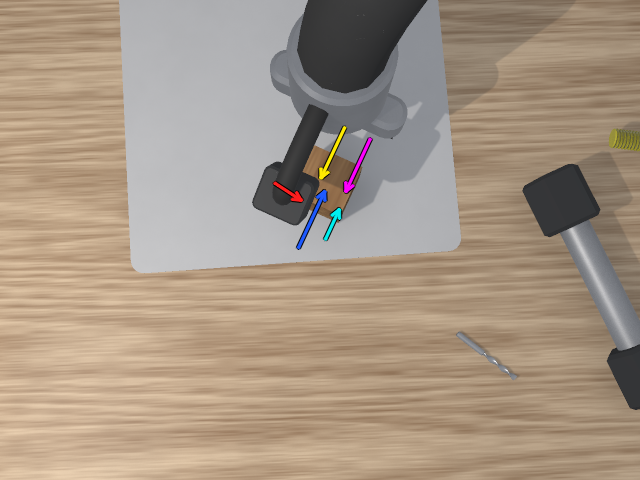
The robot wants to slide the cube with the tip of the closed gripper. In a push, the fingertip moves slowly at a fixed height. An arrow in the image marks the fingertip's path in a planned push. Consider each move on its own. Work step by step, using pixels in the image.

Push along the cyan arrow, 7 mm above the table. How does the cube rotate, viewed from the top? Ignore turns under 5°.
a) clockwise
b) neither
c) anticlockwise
Center of mass: [326, 185]
Path: [325, 239] to [339, 209]
Looking along the push, its line passes 17 mm right of the center of mass.
Pushing on the right turns it counterclockwise.
Answer: c

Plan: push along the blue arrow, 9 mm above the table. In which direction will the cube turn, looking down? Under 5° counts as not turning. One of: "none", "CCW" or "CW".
Center of mass: [326, 185]
Path: [298, 247] to [324, 191]
The line of the push goes through the center of mass.
That leaves almost no lever to turn it.
Answer: none
